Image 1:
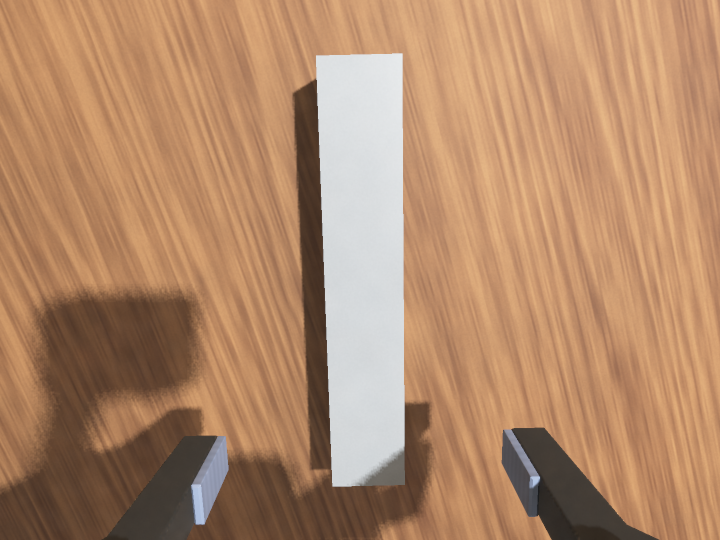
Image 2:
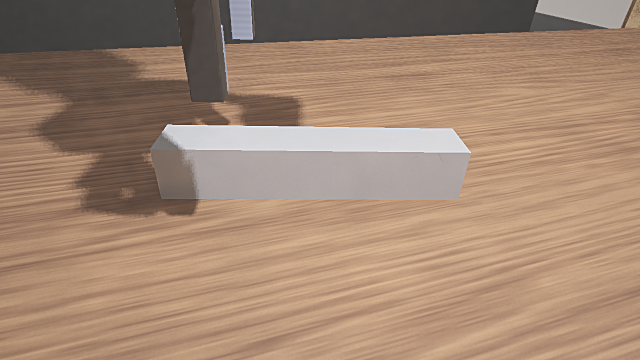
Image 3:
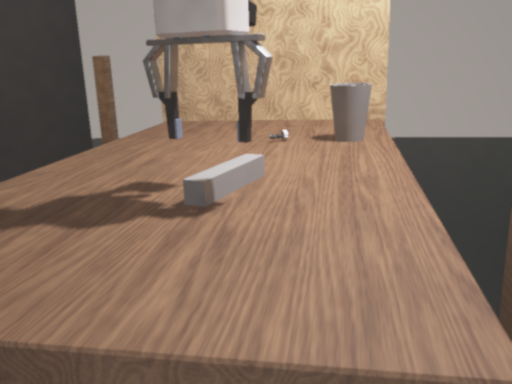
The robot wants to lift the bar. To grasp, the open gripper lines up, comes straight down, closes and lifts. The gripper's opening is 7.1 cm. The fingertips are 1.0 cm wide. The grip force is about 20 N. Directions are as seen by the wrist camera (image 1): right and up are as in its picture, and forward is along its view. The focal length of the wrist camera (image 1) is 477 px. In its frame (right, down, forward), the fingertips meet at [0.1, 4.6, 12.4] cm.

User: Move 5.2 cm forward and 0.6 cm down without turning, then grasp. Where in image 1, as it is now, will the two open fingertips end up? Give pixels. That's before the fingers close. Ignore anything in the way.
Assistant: [267, 413] and [460, 409]

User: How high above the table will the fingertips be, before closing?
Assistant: 1.0 cm

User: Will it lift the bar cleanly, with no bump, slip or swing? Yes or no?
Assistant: Yes

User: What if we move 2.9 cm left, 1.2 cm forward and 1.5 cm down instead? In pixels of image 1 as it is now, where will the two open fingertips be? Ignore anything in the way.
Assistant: [138, 488] and [388, 482]

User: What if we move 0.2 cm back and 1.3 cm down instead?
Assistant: [226, 507] and [503, 500]
